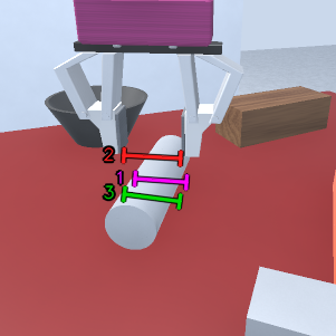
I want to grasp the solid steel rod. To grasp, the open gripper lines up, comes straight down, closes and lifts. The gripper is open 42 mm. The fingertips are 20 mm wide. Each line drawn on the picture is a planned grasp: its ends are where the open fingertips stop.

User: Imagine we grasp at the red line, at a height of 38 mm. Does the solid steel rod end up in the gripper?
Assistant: No.
